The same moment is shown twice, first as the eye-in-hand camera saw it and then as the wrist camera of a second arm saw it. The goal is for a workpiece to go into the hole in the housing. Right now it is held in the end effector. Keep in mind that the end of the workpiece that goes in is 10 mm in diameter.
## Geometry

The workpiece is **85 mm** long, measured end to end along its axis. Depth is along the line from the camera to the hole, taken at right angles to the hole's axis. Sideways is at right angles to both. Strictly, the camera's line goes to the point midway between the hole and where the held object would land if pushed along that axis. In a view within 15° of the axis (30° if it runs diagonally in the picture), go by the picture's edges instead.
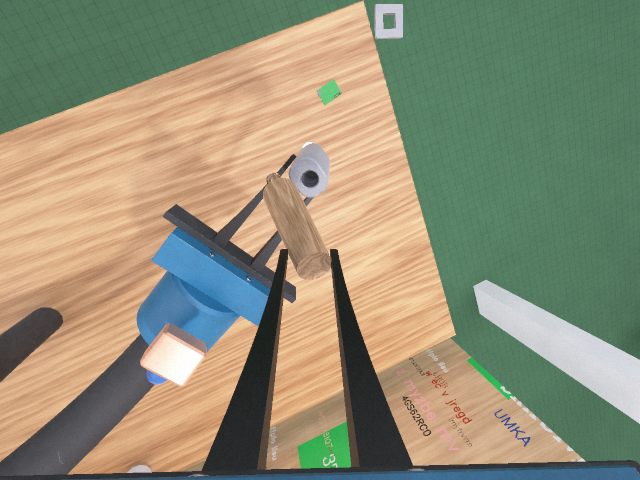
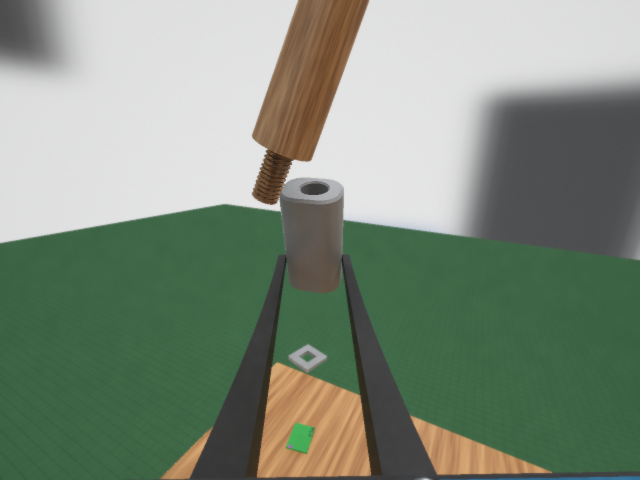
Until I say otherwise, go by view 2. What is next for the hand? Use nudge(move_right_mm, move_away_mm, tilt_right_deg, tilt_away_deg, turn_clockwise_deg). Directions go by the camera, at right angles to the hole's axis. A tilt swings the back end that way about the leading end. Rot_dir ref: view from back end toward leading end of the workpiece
nudge(19.3, 12.6, -25, -4, 0)
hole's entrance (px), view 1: (309, 179)
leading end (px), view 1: (273, 179)
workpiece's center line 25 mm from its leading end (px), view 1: (282, 198)
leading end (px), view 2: (264, 198)
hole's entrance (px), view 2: (314, 187)
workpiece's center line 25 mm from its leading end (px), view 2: (288, 131)
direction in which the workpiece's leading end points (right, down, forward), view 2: [-0.39, 0.81, 0.44]
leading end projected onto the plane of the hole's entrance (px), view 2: (265, 206)
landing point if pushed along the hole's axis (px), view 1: (274, 177)
